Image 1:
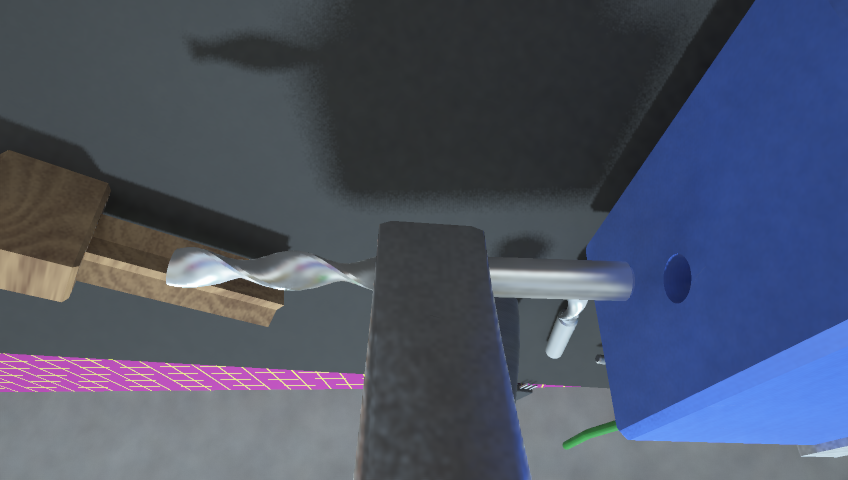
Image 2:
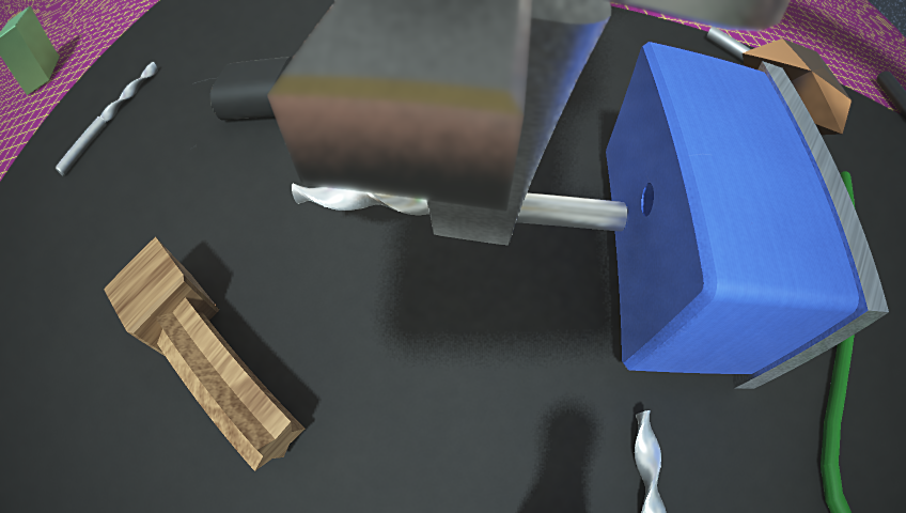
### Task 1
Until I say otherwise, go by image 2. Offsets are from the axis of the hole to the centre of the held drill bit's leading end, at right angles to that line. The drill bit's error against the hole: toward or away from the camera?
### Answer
Toward
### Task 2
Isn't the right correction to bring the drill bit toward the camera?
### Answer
No
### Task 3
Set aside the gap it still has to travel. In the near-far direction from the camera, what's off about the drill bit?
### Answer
It's too near the camera.
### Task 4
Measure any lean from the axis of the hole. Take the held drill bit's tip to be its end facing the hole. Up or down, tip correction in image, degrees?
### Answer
Down 2°
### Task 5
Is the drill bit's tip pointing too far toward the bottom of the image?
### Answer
No
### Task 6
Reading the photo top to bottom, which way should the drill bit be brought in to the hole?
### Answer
Toward the top
